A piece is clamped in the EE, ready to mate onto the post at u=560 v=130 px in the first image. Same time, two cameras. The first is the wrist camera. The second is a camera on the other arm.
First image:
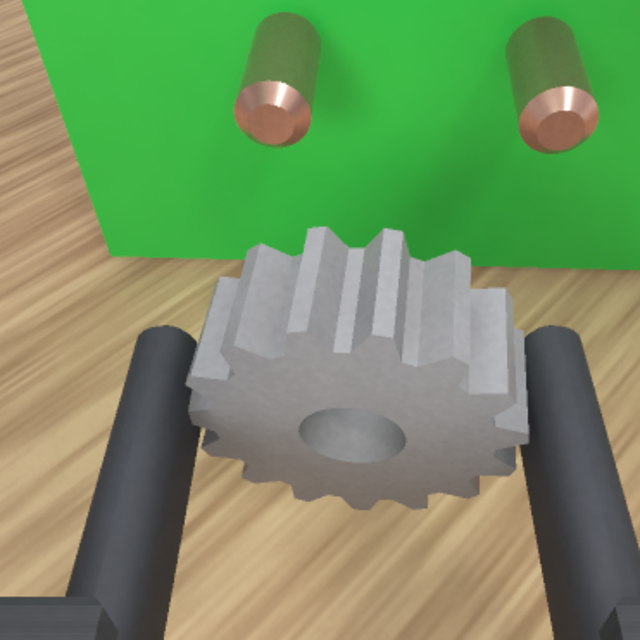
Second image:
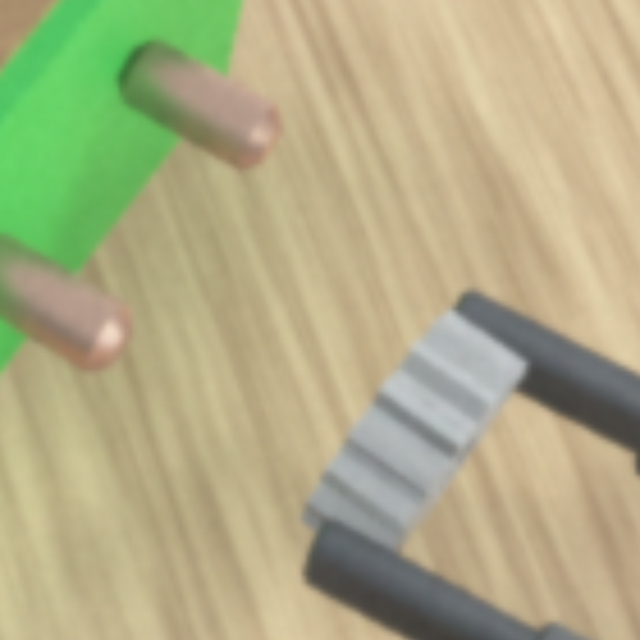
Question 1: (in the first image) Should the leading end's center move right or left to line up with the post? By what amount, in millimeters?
right, 24.1 mm
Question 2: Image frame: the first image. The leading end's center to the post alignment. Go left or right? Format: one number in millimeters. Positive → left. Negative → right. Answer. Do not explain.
-24.1
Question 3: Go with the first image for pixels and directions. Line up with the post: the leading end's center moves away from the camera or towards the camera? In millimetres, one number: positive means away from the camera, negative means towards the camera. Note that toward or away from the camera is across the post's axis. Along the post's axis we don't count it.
-0.9
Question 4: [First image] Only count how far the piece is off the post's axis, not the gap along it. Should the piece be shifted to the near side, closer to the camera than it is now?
Yes
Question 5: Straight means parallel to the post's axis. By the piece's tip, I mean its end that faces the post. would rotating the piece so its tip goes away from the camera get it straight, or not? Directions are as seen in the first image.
yes
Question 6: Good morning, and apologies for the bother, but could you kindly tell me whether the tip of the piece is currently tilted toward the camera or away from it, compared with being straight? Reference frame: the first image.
Toward
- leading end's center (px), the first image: x=364, y=338
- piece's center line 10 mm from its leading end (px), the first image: x=353, y=422
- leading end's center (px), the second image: x=375, y=415
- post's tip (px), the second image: x=271, y=145
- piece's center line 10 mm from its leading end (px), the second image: x=442, y=462
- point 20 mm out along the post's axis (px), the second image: x=404, y=221
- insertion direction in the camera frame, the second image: [-0.83, -0.50, 0.24]
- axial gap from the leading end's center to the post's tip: 30.0 mm
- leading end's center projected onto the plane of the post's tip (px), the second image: x=171, y=294
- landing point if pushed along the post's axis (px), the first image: x=371, y=161
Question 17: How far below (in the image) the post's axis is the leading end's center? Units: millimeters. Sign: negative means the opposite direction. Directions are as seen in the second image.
+23.0
